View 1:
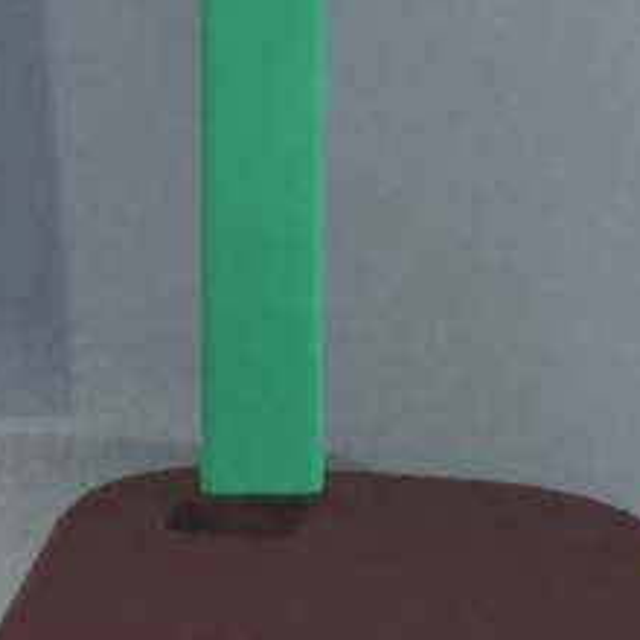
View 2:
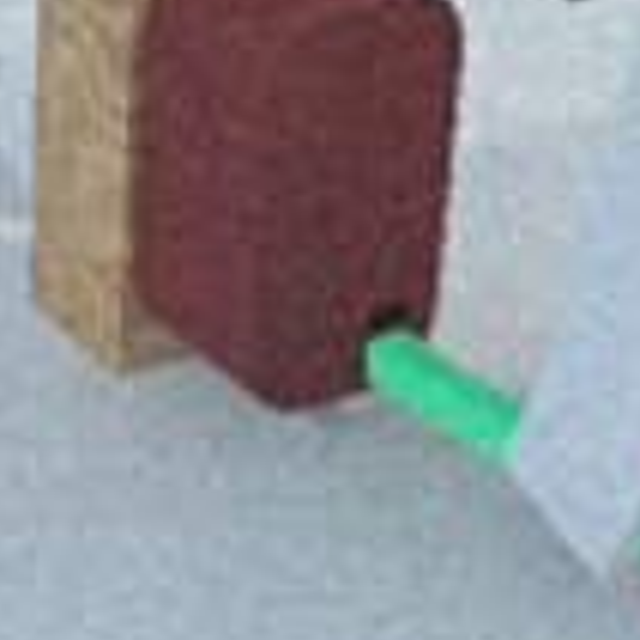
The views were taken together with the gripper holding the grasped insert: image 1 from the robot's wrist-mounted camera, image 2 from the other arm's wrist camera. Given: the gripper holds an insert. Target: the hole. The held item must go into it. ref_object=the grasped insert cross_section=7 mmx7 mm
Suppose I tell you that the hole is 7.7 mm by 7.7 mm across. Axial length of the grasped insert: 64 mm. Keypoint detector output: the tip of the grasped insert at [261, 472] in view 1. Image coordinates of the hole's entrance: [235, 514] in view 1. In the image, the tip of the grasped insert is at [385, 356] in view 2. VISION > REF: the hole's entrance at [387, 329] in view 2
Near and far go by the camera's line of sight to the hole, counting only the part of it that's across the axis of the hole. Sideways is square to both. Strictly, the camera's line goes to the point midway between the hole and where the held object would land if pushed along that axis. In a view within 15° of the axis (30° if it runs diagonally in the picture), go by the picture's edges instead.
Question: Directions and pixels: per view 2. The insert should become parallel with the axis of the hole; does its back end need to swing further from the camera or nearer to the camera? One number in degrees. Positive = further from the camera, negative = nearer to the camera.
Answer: 0
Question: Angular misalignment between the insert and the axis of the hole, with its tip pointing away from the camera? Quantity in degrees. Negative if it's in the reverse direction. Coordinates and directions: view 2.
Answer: 0
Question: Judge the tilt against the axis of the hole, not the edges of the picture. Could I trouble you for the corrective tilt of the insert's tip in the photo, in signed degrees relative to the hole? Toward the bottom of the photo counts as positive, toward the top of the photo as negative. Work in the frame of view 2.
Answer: -3°
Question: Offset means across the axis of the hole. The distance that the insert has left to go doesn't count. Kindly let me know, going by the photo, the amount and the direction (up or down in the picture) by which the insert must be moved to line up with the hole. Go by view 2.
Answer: Up, 3.5 mm
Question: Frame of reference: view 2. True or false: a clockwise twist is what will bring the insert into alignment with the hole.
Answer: True
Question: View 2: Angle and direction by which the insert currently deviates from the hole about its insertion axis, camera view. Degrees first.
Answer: 6° counterclockwise
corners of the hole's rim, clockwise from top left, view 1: [177, 489], [307, 498], [296, 539], [159, 530]
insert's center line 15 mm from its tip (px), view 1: [261, 222]
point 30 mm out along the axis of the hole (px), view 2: [517, 418]
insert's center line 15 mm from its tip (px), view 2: [451, 395]
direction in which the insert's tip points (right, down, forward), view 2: [-0.55, -0.33, 0.77]
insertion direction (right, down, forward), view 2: [-0.52, -0.38, 0.77]
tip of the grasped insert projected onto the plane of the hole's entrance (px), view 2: [379, 352]
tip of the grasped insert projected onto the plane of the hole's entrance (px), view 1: [260, 496]
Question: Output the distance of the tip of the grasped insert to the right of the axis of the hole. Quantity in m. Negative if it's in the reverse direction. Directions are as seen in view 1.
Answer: +0.0014
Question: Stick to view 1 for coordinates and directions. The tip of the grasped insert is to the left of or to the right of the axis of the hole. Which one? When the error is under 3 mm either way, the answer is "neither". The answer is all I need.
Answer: neither
